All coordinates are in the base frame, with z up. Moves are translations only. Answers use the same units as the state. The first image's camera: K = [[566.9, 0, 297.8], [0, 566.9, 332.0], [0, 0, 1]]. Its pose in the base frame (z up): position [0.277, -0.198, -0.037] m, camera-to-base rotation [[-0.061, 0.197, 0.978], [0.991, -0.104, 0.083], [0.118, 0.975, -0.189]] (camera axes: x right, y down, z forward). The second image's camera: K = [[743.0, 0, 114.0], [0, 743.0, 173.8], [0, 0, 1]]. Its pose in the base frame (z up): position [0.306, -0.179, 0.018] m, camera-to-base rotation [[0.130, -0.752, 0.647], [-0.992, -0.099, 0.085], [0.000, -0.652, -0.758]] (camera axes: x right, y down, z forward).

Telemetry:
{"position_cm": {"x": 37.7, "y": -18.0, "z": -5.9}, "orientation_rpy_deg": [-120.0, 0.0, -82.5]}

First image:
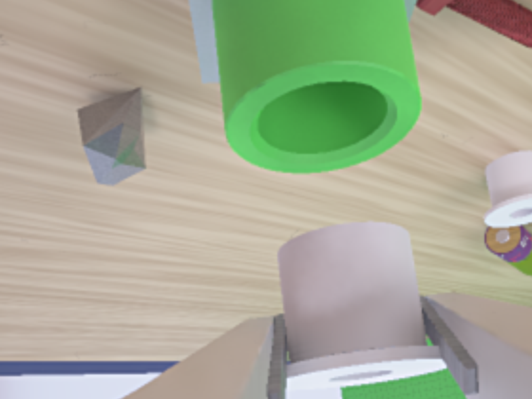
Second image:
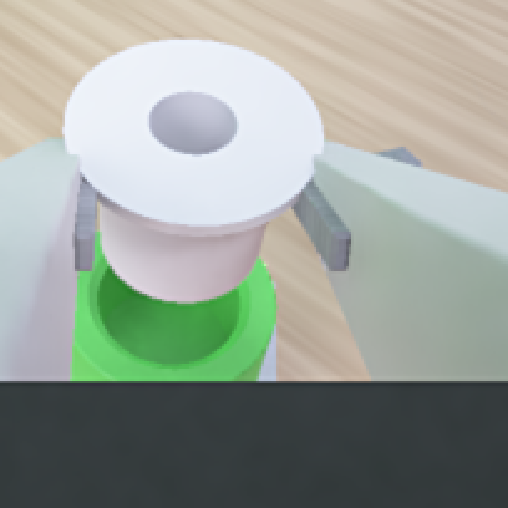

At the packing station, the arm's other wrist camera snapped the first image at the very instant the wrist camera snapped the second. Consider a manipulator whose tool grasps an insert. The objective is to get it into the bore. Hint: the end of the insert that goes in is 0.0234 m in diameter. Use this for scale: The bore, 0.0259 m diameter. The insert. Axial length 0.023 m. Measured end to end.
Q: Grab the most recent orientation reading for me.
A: [-120.0, 0.0, -82.5]
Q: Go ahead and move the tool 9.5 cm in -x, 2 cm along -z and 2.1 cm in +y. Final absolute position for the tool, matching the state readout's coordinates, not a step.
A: {"x": 28.2, "y": -15.9, "z": -7.9}
